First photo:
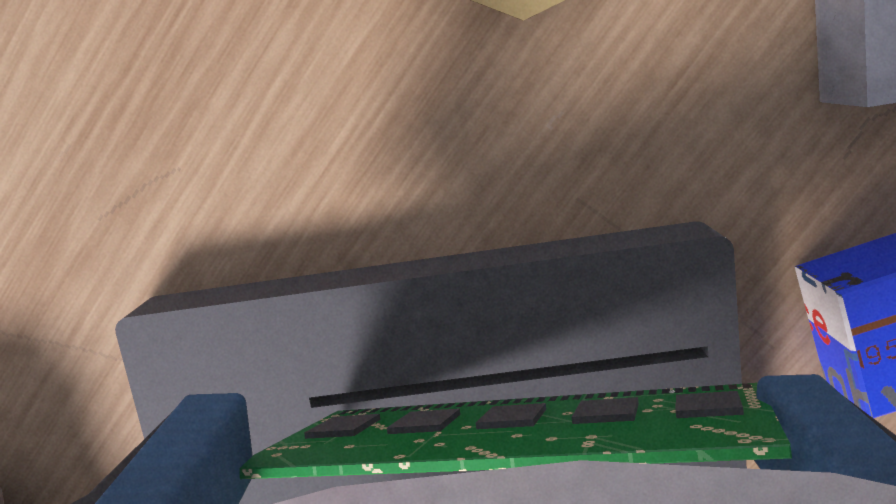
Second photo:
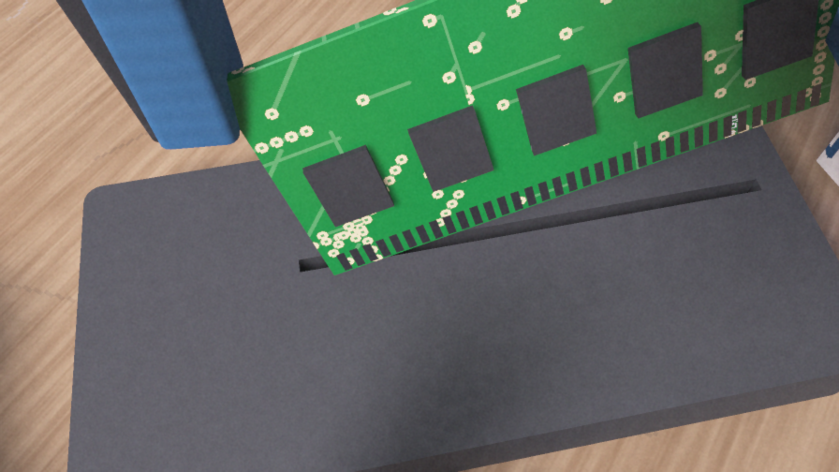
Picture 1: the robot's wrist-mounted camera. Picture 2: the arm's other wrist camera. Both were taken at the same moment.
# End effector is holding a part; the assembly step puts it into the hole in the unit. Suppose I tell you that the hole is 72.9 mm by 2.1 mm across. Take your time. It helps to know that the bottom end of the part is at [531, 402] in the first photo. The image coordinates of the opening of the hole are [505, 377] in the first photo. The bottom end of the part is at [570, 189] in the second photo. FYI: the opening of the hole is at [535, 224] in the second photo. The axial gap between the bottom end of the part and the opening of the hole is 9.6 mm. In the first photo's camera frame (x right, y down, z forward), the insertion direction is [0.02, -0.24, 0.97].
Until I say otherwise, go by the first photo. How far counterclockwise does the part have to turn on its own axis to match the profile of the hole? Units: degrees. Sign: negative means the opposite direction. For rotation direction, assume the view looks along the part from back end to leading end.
-1
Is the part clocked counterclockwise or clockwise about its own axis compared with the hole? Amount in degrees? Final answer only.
1° counterclockwise
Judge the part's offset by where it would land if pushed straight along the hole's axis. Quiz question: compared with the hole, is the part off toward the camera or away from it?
Away from it
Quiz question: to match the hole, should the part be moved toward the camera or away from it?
Toward it
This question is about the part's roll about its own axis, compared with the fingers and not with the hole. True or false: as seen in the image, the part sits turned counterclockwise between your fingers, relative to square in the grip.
True
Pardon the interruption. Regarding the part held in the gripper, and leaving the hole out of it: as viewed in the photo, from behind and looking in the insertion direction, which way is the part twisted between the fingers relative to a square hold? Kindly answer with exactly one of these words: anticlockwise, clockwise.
anticlockwise
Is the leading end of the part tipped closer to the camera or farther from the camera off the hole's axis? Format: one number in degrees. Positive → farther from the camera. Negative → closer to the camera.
15
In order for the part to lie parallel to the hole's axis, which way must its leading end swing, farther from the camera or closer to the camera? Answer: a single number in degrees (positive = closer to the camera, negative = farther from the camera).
15
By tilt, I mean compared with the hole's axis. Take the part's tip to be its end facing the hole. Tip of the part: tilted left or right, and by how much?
Right by 14°
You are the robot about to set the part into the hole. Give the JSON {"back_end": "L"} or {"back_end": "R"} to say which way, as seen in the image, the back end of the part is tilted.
{"back_end": "L"}
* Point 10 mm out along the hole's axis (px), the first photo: [508, 401]
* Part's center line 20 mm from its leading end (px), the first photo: [504, 432]
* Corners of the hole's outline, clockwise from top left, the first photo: [314, 396], [702, 346], [703, 357], [316, 407]
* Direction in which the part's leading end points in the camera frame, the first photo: [0.30, -0.03, 0.95]
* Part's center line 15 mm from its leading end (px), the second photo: [553, 107]
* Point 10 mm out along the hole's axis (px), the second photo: [544, 187]
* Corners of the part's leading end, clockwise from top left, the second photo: [343, 265], [811, 100], [817, 106], [344, 273]
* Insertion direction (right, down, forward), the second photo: [0.02, 0.51, 0.86]
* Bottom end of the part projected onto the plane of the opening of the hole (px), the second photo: [560, 224]
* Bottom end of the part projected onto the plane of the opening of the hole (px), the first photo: [526, 379]
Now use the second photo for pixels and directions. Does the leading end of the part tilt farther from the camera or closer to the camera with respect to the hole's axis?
Closer
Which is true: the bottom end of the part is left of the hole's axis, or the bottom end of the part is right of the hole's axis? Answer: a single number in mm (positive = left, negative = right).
-3.7
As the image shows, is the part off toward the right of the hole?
Yes
